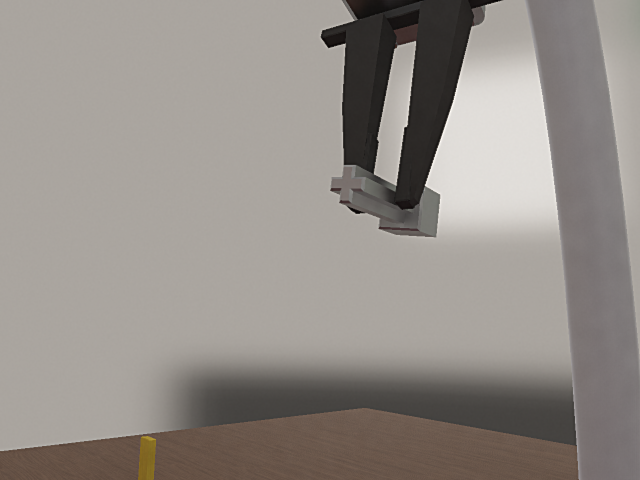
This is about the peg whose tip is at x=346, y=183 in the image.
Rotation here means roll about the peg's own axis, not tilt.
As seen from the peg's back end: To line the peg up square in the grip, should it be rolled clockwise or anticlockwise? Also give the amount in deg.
clockwise, 7°
